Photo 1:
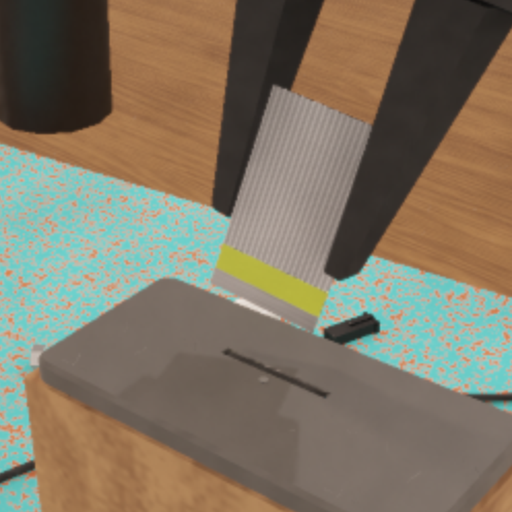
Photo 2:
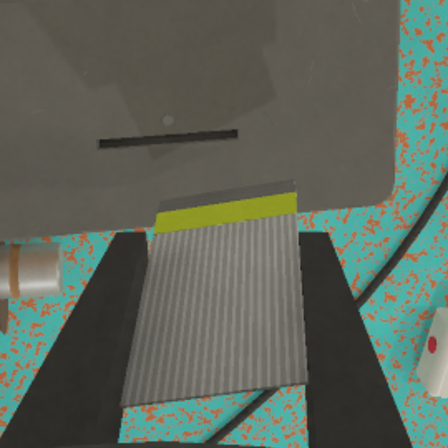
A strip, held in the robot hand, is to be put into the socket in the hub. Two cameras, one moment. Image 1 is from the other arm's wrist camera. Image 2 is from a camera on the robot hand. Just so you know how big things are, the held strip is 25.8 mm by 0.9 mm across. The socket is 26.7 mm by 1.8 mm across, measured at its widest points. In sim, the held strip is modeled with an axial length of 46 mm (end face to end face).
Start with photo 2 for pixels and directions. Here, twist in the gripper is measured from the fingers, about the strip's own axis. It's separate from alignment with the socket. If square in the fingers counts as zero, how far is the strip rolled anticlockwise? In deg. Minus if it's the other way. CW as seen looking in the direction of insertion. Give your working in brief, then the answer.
Across its tip, its midline runs from (161, 201) to (293, 181)
Square in the fingers, that would run from (159, 191) to (294, 191)
So it's rolled about 11° anticlockwise
Answer: 11

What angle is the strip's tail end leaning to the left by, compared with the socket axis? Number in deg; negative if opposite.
13

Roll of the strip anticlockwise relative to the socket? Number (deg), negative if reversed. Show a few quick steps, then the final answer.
Across its tip, its midline runs from (161, 201) to (293, 181)
Matched to the socket, that would run from (159, 191) to (294, 191)
So it's rolled about 11° anticlockwise
Answer: 11

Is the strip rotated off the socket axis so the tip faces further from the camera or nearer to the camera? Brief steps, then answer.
If it were straight, the strip would be seen about 24° from end-on
It's seen about 36° from end-on
Its tail end leans 36 - 24 = 12° further from the camera, so its tip points nearer to the camera
Answer: nearer

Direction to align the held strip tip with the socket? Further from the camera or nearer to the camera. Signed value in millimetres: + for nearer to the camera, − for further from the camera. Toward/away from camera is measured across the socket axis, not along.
10.0

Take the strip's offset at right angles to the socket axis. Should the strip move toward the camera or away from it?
toward
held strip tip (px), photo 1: (261, 306)
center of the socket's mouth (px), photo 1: (274, 372)
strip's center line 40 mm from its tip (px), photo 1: (321, 136)
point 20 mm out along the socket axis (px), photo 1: (277, 292)
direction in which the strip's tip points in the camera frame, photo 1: [-0.25, 0.81, 0.52]
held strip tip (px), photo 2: (227, 191)
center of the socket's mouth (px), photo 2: (169, 139)
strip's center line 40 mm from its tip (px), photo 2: (215, 359)
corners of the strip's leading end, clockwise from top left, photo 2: (161, 199), (293, 179), (294, 183), (162, 203)
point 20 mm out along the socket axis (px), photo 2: (175, 177)
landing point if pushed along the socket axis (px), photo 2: (221, 174)
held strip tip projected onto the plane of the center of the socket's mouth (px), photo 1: (260, 339)

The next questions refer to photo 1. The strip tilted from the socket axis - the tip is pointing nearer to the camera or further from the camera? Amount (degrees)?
nearer, 5 deg

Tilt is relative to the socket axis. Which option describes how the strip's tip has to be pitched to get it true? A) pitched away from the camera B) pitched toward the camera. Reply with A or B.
A

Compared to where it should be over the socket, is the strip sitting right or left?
left

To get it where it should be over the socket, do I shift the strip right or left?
right

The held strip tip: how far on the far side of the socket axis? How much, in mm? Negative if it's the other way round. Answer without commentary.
12.4
